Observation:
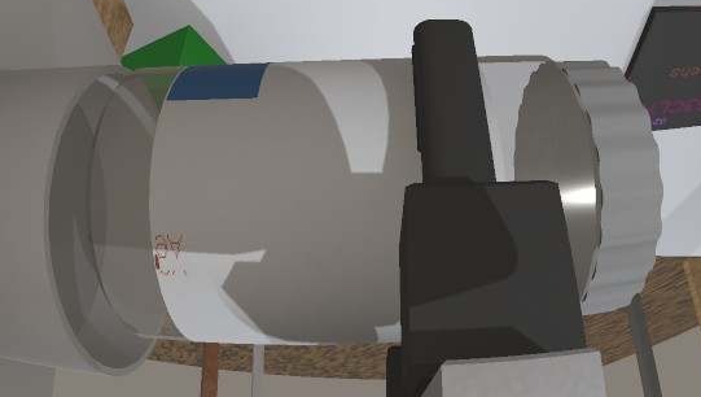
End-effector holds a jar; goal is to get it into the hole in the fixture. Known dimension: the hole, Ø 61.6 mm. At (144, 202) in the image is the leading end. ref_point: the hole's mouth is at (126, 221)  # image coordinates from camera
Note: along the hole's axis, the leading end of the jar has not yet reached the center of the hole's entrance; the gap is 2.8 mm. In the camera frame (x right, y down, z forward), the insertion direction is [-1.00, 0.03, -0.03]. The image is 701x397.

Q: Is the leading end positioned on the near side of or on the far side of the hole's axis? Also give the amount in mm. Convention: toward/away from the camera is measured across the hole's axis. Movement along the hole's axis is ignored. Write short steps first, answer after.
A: Leading end at (144, 202), hole at (126, 221)
Gap along the axis ≈ 2.8 mm
Pushed straight in, it lands at (132, 202)
Its miss has a component of 6.5 px to the far side
Scale that way ≈ 1.89 px/mm
Offset = 6.5 / 1.89 = 3.4 mm
Final answer: 3.4 mm to the far side

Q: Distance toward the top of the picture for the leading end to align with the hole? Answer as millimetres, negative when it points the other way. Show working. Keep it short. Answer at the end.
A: Leading end at (144, 202), hole at (126, 221)
Gap along the axis ≈ 2.8 mm
Pushed straight in, it lands at (132, 202)
Its miss has a component of 18.9 px toward the top of the picture
Scale that way ≈ 4.7 px/mm
Offset = 18.9 / 4.7 = 4.0 mm
Final answer: -4.0
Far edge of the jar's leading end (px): (183, 205)
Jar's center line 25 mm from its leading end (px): (256, 203)
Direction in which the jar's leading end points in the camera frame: [-1.00, 0.03, -0.03]
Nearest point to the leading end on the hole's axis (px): (138, 221)
